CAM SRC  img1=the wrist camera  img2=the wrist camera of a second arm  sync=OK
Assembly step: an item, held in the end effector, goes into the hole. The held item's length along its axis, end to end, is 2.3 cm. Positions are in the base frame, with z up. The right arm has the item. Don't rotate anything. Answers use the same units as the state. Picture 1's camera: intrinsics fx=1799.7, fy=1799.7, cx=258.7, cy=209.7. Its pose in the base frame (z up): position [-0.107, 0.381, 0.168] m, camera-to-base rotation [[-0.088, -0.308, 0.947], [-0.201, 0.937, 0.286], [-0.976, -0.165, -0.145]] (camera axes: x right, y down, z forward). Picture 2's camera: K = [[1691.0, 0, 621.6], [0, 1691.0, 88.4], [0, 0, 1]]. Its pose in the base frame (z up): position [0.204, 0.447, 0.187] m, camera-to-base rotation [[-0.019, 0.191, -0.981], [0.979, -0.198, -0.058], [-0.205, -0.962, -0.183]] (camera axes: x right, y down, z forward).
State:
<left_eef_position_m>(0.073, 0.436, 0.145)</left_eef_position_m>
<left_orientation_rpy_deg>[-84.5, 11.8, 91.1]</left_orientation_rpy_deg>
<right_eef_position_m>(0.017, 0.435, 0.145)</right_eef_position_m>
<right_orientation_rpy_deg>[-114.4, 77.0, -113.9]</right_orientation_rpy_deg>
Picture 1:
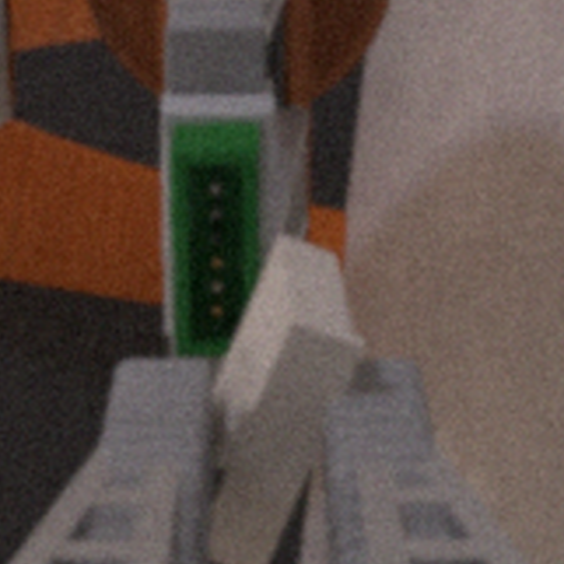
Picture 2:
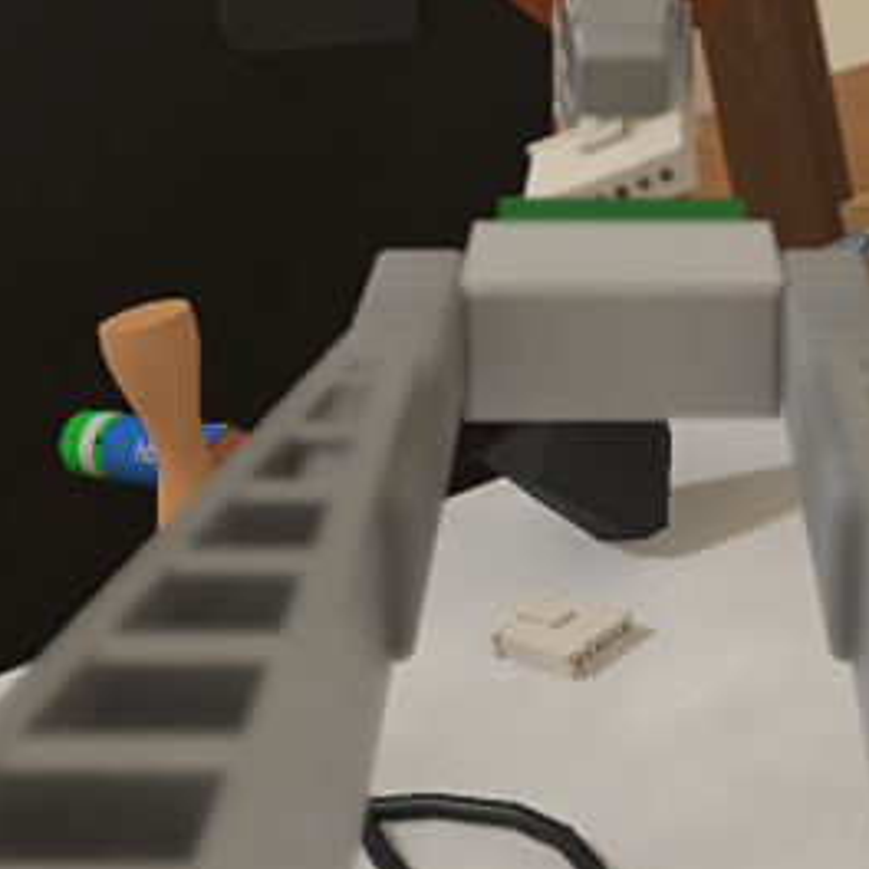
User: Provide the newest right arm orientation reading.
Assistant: [-114.4, 77.0, -113.9]
